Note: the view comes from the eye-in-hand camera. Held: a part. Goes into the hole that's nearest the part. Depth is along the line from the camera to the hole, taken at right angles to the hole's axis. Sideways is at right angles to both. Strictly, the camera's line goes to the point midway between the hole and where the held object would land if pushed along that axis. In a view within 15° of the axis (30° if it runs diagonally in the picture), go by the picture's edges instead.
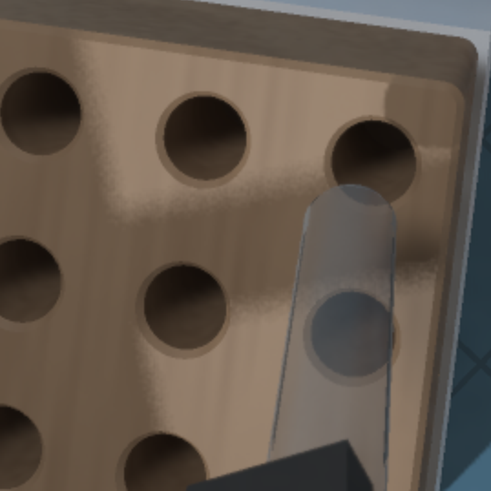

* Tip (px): x=350, y=218
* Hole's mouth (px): x=372, y=165
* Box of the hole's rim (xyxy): [330, 121, 415, 208]
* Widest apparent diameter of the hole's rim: 87 px
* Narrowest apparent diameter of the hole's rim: 84 px
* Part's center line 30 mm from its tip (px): x=330, y=432
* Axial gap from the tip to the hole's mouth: 22.3 mm
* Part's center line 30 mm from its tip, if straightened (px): x=294, y=335
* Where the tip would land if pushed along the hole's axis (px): x=378, y=160
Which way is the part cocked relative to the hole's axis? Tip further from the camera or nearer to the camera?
Nearer
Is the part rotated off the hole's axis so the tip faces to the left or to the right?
Left
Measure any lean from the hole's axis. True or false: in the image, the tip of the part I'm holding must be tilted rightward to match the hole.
True
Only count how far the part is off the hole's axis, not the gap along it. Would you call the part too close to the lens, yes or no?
Yes
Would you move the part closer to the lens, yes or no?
No
